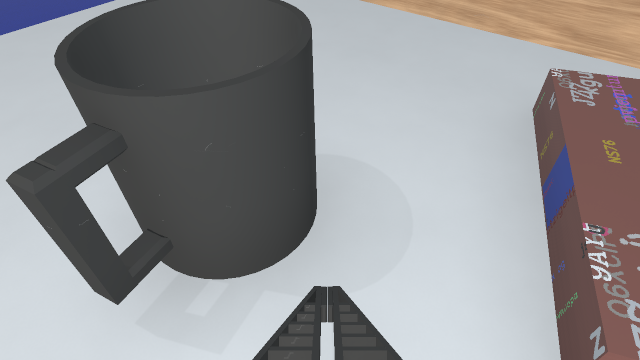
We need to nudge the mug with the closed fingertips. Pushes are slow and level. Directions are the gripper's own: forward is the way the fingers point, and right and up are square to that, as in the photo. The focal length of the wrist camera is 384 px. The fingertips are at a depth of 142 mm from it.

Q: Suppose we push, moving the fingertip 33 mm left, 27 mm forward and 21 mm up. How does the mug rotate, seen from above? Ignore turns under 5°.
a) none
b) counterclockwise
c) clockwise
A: a
